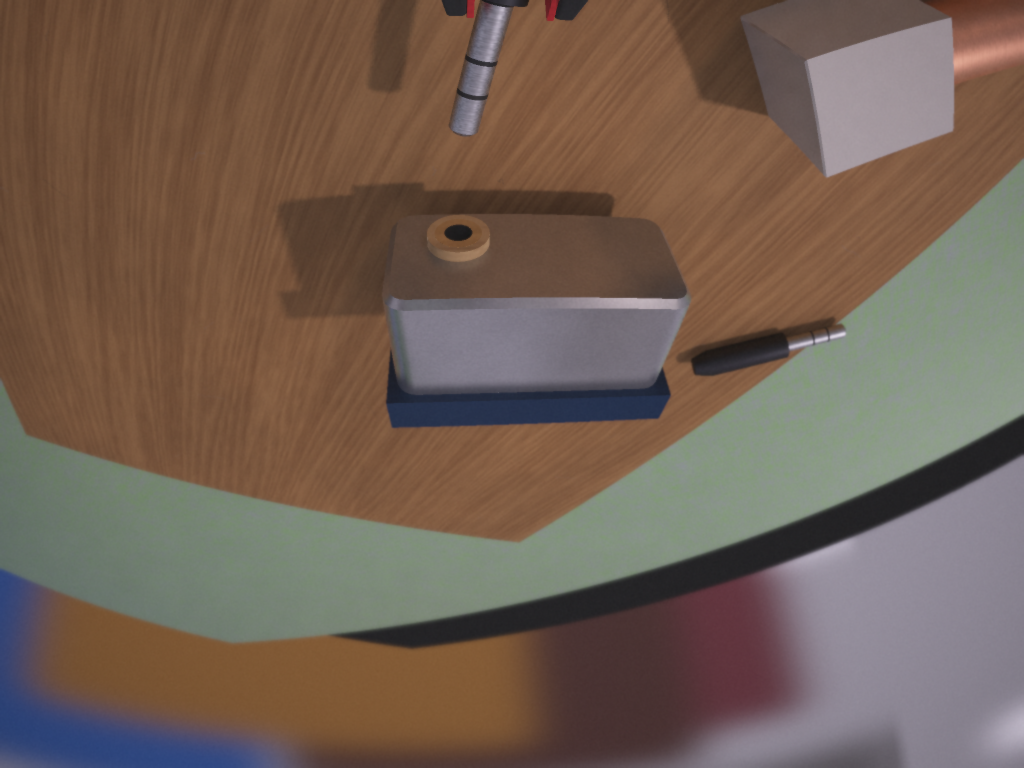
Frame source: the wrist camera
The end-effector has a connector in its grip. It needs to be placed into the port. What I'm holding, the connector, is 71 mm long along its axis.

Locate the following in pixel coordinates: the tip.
(462,131)
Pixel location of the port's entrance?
(458,232)
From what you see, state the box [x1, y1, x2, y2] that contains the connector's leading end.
[452, 126, 472, 136]
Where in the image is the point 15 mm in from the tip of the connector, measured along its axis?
(479,67)
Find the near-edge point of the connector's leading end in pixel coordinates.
(462,136)
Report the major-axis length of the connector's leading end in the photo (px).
21
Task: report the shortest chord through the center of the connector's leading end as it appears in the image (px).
9
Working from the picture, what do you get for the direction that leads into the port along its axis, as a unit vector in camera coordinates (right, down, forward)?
[-0.06, 0.59, 0.80]
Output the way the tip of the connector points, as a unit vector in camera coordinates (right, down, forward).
[-0.26, 0.58, 0.77]
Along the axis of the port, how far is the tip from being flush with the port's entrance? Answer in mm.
27.1 mm
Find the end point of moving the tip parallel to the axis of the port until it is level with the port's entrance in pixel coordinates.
(462,232)
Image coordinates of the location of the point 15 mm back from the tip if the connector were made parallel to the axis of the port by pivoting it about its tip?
(463,65)
